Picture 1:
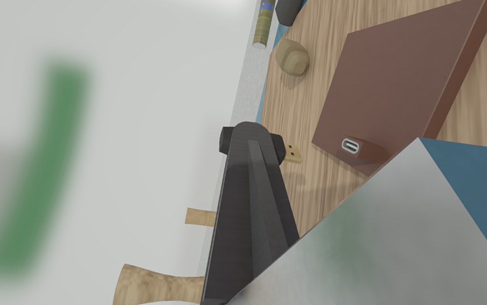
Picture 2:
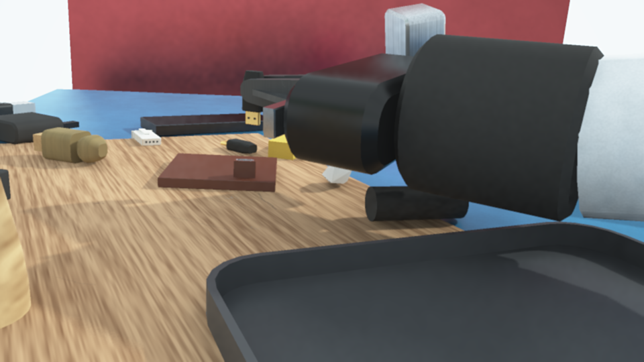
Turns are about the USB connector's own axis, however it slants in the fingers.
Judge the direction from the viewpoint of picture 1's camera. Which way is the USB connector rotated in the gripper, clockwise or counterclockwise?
counterclockwise

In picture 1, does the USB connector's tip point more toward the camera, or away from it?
away

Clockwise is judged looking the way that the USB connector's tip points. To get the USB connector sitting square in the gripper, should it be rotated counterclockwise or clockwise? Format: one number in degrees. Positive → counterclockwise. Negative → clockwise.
-9

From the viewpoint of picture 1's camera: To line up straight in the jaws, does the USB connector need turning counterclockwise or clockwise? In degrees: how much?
9 deg clockwise
